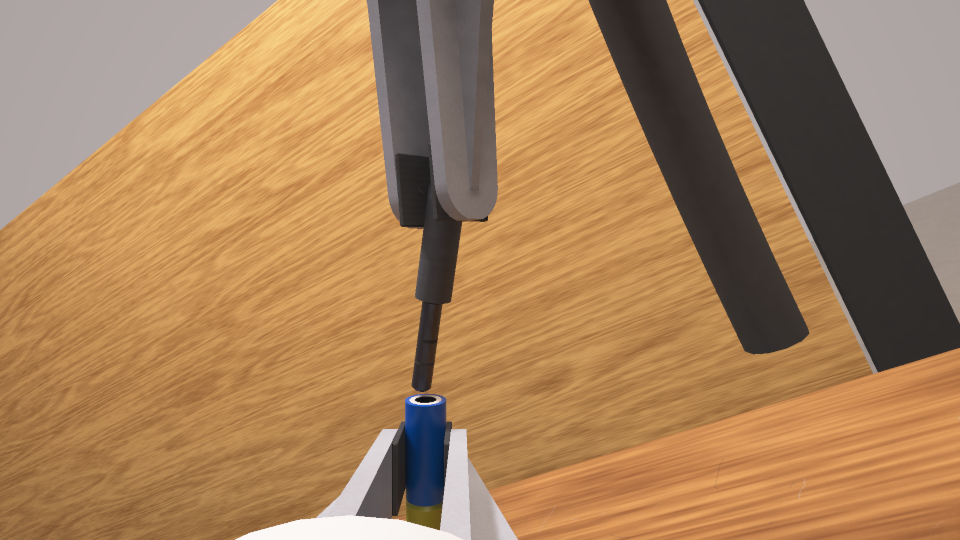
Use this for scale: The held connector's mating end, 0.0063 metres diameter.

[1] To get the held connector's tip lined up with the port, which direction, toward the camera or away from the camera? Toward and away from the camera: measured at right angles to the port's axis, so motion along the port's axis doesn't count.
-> Toward
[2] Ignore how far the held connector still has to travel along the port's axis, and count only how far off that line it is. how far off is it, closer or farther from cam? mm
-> farther, 4.1 mm
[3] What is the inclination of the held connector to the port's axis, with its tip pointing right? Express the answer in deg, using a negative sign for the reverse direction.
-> -7
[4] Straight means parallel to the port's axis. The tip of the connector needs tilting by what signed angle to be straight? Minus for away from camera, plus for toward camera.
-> +8°
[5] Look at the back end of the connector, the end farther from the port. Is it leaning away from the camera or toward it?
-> Toward it
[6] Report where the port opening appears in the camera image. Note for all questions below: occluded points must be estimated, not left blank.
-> (425, 399)
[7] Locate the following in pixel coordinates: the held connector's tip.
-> (420, 388)
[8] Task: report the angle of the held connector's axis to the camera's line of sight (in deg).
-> 66°
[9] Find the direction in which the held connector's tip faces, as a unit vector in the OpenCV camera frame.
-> [-0.14, 0.97, 0.19]
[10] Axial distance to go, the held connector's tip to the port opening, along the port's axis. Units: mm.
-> 2.3 mm
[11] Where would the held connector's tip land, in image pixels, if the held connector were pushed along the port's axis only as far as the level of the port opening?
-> (420, 396)
